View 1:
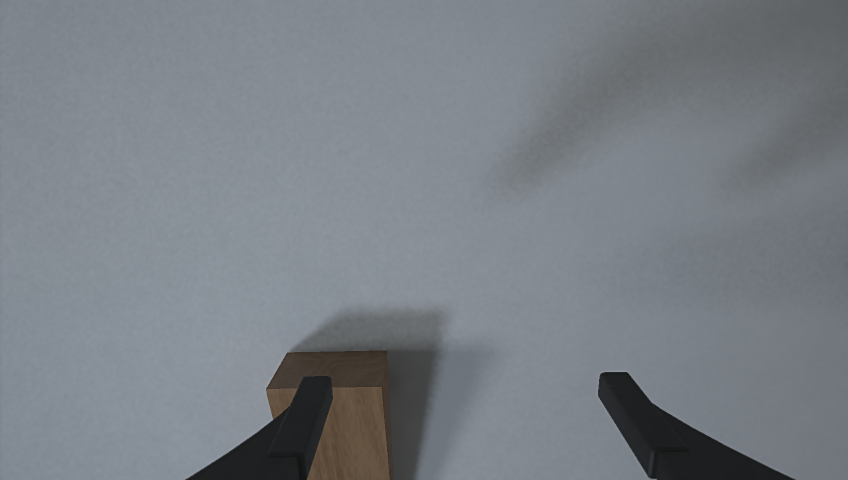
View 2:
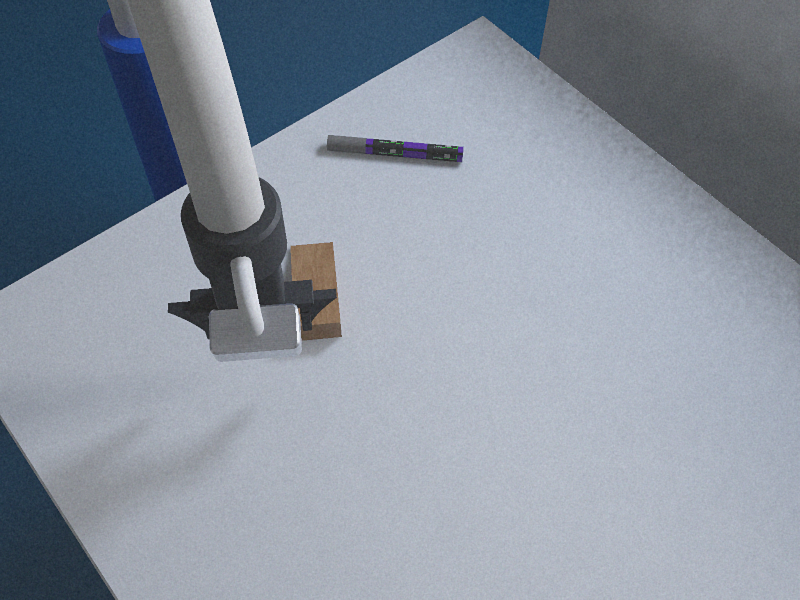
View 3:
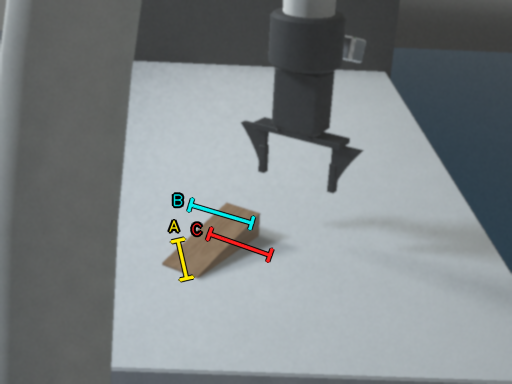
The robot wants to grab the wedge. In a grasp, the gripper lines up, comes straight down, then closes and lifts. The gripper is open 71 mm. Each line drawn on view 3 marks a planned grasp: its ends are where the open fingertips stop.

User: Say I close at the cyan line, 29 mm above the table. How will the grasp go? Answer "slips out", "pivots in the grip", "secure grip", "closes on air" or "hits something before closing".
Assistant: closes on air
